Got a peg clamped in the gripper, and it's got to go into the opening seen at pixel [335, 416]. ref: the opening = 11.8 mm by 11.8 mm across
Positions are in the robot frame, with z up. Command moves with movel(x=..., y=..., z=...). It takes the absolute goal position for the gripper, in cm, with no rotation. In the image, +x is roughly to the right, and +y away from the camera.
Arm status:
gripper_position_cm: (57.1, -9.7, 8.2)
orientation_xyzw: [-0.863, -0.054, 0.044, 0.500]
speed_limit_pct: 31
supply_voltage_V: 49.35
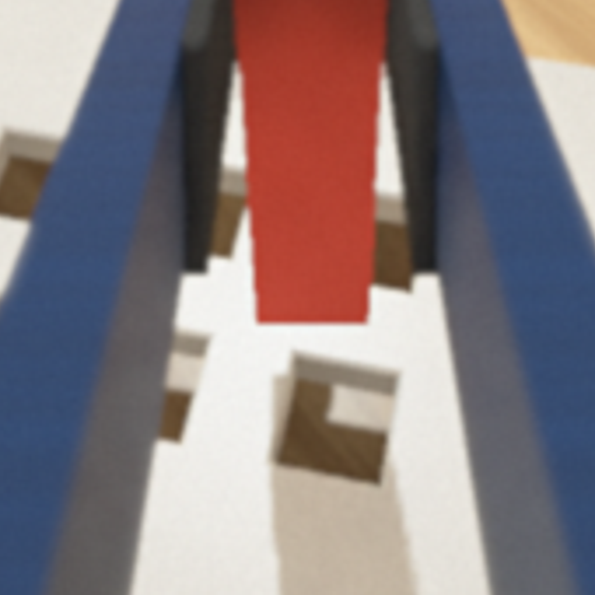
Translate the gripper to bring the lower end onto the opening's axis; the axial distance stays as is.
movel(x=57.4, y=-10.4, z=8.2)
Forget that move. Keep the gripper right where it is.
movel(x=57.1, y=-9.7, z=8.2)
